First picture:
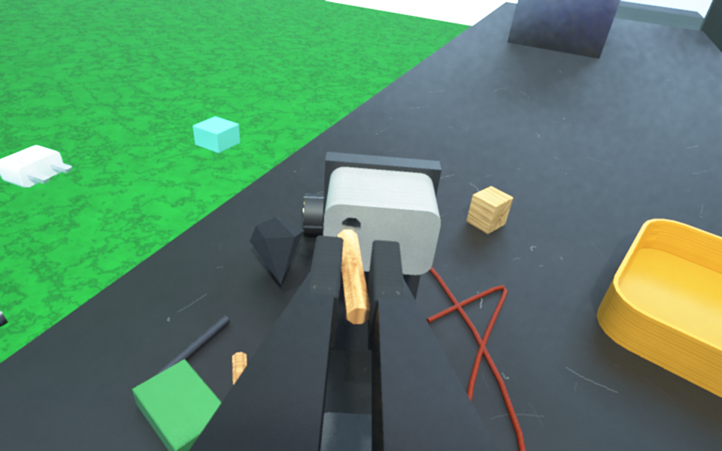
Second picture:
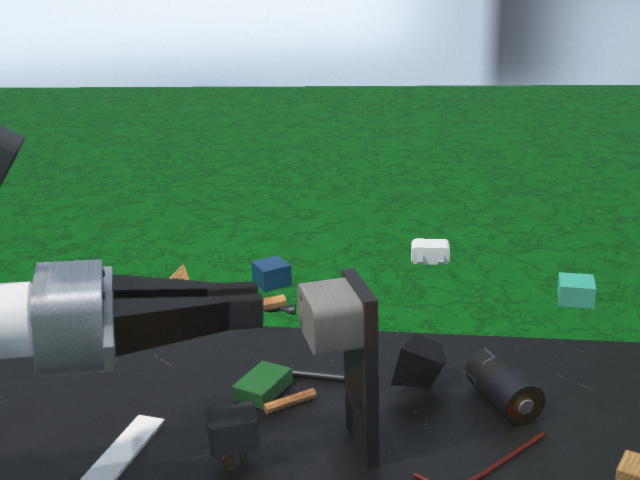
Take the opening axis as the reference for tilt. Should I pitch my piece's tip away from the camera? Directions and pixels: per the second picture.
No.
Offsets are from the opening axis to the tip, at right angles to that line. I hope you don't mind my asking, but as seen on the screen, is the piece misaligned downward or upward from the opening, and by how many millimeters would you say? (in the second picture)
Upward, 2.0 mm
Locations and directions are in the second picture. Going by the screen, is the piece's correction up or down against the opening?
The correction is down on the screen.
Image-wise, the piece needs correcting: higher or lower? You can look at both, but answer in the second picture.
Lower
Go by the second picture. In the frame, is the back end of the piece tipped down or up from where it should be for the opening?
down
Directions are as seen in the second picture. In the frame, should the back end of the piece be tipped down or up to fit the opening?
up
